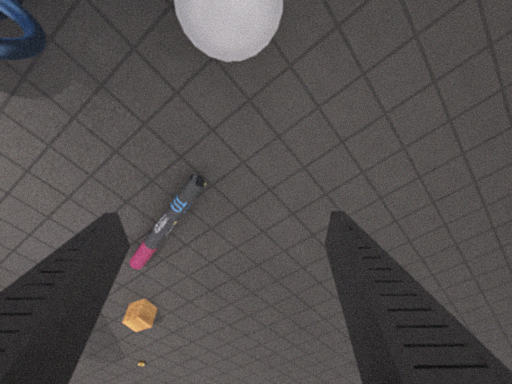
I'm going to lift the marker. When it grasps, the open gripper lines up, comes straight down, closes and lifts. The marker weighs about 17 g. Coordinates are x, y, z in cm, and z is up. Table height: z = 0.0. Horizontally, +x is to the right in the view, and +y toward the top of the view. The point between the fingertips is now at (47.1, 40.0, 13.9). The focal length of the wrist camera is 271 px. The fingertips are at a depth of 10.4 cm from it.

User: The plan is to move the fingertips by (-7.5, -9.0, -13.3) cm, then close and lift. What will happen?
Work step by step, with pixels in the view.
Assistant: Open fingertips: (124, 203) and (205, 202)
Their height above the table: 0.6 cm
Way in: clear.
The fingers overlap it by 1.0 cm from their tips.
Width at the pads: 2.6 cm
Once gripped, the pads press on it head-on.
Weight: about 17 g
Center of mass: (163, 226), 3.7 cm horizontally from the middle of where it's gripped
The pads can hold that.
Answer: It's held firmly, and lifts cleanly.
